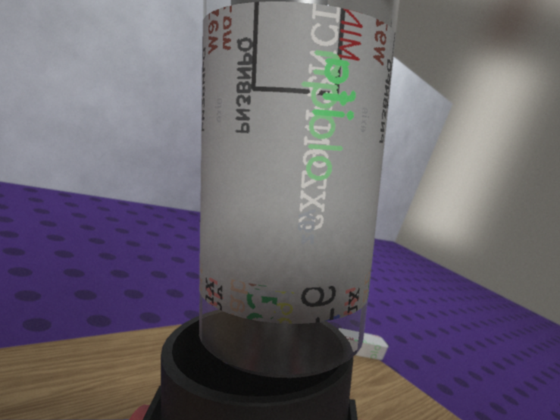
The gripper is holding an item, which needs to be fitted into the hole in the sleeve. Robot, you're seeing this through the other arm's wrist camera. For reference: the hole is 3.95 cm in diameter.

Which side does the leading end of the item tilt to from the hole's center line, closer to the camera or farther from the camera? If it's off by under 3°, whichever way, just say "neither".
neither
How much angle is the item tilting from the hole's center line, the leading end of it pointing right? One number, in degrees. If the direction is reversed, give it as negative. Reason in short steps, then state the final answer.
Leading end at (281, 335)
50 mm back along its center line: (294, 118)
If it were straight, that would be at (294, 118)
The difference has a component of 0.0 px left
At about 4.72 px/mm, that's 0.0 / 4.72 = 0.0 mm
Its tail end leans asin(0.0 / 50) = 0° that way
=> 0
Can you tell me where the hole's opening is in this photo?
(259, 343)
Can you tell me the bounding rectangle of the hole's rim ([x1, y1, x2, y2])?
[172, 308, 343, 396]
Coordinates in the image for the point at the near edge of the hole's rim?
(254, 396)
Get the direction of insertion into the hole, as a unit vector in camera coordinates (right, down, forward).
[-0.06, 0.98, 0.20]
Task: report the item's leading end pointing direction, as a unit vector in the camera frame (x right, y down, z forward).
[-0.06, 0.98, 0.20]
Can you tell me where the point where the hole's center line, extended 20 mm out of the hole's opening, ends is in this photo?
(263, 261)
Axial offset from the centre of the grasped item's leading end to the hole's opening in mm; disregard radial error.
1.7 mm
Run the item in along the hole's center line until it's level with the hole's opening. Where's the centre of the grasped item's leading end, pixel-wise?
(281, 342)
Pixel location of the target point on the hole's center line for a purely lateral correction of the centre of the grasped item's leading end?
(260, 336)
